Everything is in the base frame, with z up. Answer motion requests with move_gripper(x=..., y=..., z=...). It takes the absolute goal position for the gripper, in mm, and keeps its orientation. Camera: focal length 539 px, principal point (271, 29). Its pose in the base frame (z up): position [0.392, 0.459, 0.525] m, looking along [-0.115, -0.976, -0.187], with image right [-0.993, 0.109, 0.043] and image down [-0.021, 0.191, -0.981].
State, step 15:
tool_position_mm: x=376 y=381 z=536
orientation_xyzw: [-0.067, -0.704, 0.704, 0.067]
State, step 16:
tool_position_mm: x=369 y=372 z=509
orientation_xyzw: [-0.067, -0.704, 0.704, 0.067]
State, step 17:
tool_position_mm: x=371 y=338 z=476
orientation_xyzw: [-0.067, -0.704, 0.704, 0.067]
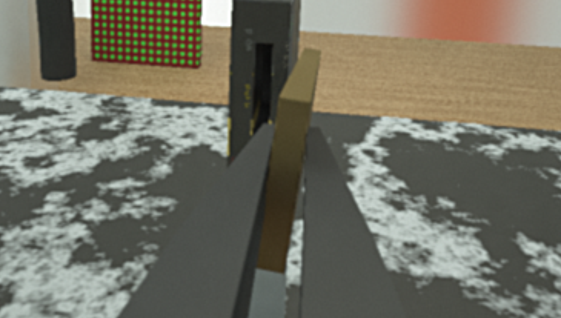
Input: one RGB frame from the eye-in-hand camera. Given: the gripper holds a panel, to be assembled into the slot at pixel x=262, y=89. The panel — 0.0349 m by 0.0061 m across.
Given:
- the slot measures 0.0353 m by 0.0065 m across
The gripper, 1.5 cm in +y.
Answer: move_gripper(x=371, y=353, z=476)
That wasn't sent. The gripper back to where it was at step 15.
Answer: move_gripper(x=376, y=381, z=536)
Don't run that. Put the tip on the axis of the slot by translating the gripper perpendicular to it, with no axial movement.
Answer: move_gripper(x=387, y=335, z=476)
